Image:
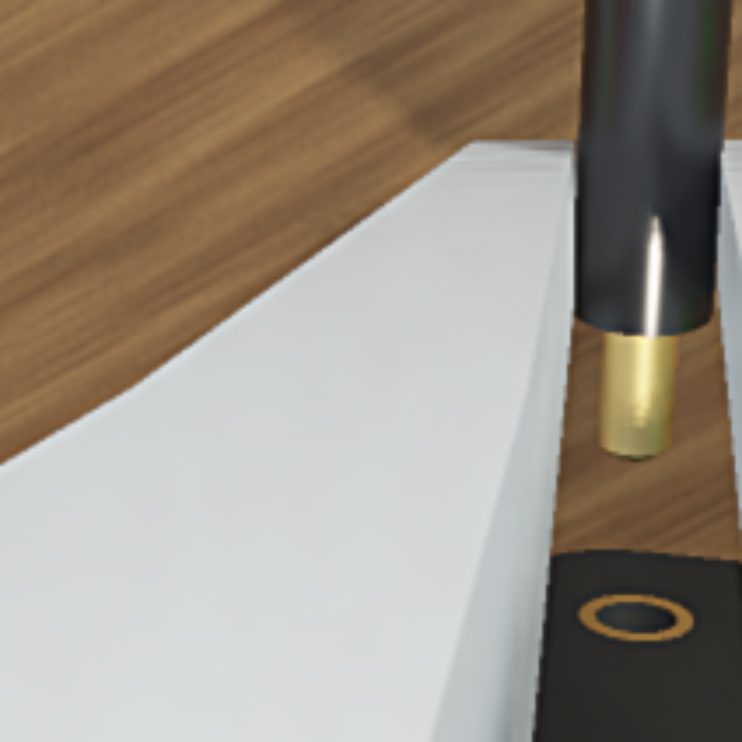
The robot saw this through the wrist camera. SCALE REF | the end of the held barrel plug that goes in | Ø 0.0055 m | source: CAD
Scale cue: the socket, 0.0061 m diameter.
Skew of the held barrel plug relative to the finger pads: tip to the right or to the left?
left
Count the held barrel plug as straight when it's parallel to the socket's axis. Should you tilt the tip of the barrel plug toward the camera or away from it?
toward
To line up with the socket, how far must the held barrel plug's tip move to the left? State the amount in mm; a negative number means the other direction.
-1.0
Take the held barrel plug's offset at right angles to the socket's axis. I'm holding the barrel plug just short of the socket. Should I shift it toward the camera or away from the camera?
I should shift it toward the camera.
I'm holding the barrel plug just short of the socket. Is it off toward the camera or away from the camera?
It's off away from the camera.
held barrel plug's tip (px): (633, 449)
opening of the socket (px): (636, 617)
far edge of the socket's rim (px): (637, 601)
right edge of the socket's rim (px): (677, 620)
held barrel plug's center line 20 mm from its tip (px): (648, 189)
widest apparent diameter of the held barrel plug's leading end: 52 px
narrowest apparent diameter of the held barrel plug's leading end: 23 px
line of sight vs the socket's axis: 68 degrees
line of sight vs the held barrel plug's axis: 64 degrees
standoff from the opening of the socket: 12.0 mm
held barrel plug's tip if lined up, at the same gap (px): (647, 457)
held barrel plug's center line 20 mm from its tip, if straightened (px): (652, 180)
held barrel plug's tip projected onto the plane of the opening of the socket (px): (622, 607)
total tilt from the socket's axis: 8 degrees
